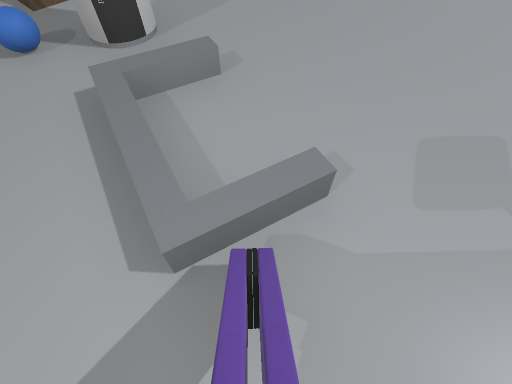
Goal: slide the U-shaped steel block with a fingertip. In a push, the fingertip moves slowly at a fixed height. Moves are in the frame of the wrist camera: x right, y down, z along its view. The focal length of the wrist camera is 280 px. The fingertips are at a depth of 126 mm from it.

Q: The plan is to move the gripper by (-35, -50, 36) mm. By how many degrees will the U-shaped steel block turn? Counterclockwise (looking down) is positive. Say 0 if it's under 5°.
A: 0

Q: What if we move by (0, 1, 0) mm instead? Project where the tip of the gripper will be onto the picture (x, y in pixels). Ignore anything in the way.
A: (253, 273)

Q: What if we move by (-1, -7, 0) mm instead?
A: (250, 257)
